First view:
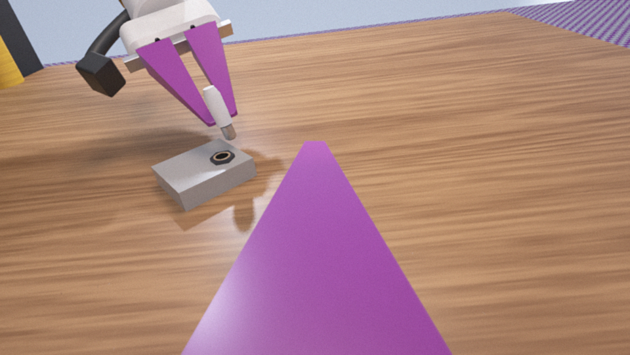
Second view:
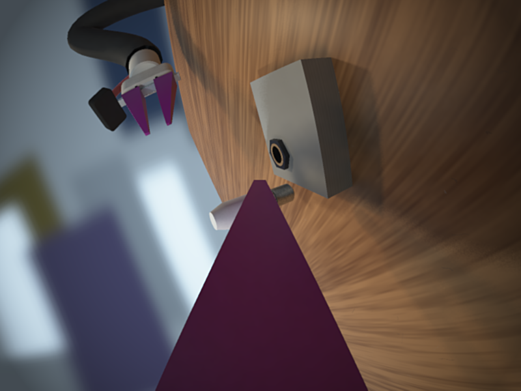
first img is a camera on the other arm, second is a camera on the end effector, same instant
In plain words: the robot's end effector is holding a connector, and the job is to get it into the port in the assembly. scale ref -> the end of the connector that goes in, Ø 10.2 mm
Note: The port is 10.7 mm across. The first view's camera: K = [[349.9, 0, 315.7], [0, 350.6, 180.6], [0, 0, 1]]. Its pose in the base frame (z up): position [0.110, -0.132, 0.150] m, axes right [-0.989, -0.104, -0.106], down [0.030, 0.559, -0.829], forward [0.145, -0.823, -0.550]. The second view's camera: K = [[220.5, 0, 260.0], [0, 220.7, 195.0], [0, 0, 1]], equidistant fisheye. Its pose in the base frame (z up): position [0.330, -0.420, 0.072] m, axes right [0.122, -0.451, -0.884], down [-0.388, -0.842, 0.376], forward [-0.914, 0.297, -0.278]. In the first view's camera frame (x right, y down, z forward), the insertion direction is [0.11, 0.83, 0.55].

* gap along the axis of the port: 3.7 mm
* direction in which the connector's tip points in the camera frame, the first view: [0.28, 0.81, 0.51]
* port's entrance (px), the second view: [276, 154]
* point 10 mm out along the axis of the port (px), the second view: [261, 160]

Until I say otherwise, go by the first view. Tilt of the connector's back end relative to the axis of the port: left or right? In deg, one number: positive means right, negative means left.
-9

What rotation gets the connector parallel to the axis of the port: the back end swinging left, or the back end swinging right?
right
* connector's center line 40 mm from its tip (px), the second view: [223, 217]
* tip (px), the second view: [290, 191]

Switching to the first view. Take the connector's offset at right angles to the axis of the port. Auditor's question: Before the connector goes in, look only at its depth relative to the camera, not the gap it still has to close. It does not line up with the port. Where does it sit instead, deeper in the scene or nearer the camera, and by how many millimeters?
Deeper in the scene, 20.3 mm

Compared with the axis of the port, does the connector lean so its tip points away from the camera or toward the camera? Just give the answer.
toward
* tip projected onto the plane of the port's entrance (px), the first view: [232, 142]
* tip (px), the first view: [231, 138]
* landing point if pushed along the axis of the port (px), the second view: [296, 189]
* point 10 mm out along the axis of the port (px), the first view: [218, 145]
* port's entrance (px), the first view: [221, 156]

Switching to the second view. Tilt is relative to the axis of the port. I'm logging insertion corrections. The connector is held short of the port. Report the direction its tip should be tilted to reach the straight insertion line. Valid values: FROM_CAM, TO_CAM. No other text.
TO_CAM

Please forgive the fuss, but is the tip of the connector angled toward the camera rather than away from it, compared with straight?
No
